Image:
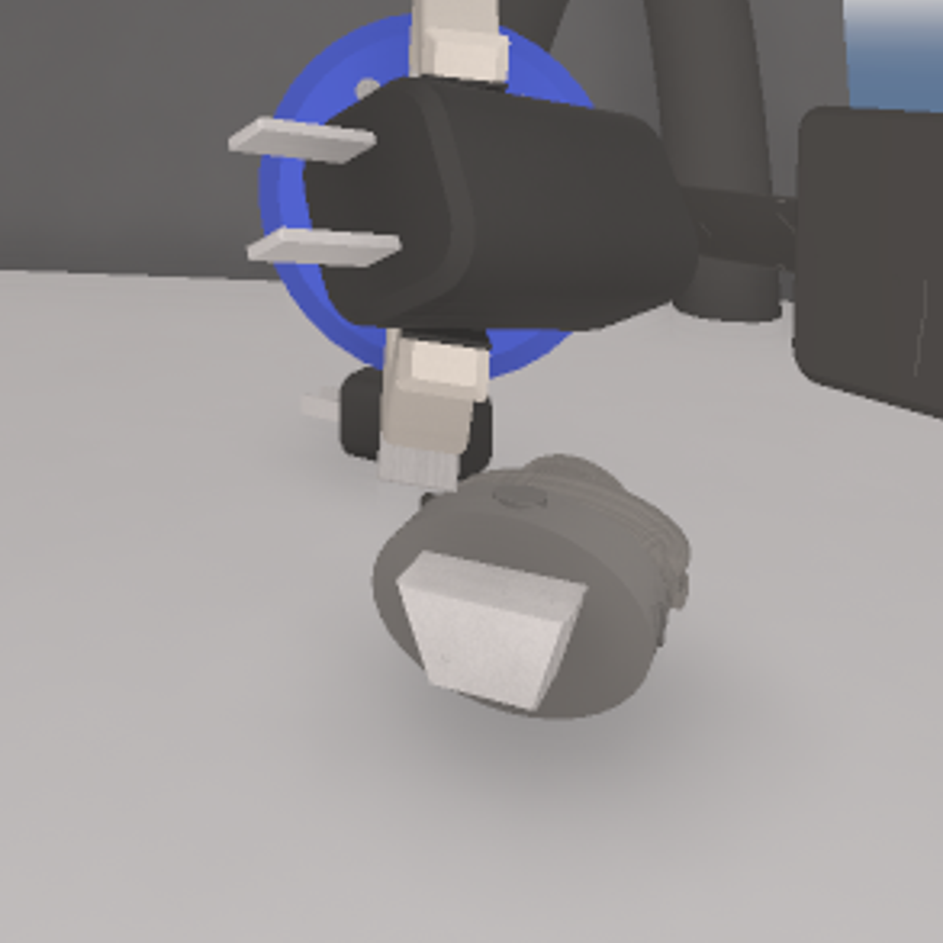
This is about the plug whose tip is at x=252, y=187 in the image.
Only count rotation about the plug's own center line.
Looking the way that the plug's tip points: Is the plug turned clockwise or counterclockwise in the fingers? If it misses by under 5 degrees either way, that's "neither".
clockwise

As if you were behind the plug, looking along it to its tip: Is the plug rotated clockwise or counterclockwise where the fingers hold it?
clockwise

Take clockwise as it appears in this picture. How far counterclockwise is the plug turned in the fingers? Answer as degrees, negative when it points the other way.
26
